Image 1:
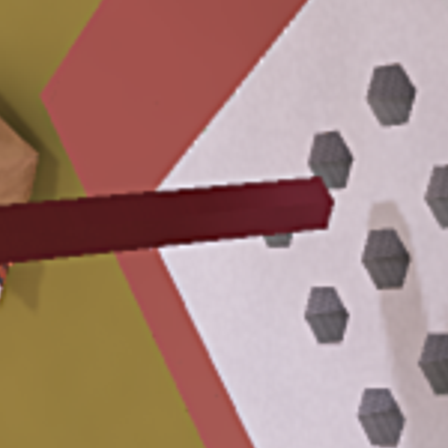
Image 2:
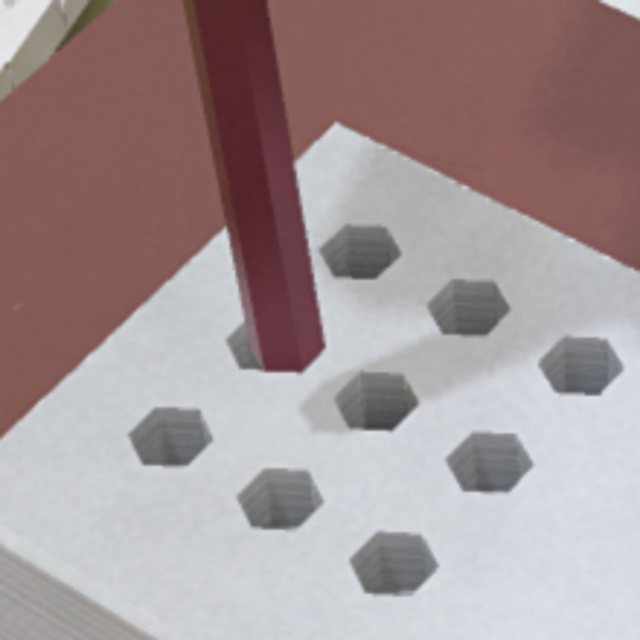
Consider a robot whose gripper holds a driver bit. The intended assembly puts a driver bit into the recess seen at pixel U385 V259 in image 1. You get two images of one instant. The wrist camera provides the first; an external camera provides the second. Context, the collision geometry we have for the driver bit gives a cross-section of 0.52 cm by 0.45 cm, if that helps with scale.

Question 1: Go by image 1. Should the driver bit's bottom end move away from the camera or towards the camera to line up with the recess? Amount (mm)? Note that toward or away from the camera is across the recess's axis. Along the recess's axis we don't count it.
away, 1 mm

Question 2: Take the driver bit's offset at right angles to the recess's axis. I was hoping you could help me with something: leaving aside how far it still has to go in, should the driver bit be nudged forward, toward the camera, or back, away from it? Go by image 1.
back

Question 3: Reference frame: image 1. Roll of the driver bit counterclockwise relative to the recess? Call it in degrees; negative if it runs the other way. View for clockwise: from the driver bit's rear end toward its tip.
2

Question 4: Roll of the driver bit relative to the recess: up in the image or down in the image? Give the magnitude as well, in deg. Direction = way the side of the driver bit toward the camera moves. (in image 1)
up, 2 deg

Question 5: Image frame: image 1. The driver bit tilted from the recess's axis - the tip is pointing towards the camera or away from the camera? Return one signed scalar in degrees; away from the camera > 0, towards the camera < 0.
1

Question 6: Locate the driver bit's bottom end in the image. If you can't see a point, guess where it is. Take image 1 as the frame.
(316, 203)

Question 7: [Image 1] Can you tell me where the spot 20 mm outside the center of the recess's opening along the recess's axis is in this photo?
(199, 287)

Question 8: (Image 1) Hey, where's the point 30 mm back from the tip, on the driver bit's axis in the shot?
(15, 233)

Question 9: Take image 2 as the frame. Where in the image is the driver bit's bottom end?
(288, 350)

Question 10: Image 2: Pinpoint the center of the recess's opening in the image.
(376, 401)

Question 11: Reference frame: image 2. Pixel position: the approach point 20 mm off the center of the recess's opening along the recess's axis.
(352, 196)

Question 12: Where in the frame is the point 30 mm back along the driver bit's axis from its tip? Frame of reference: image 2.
(227, 15)

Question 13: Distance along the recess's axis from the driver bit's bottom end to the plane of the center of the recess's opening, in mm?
7 mm

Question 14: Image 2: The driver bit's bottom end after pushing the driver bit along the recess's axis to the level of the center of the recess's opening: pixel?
(298, 422)

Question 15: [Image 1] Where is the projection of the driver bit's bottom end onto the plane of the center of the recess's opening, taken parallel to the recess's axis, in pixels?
(381, 195)
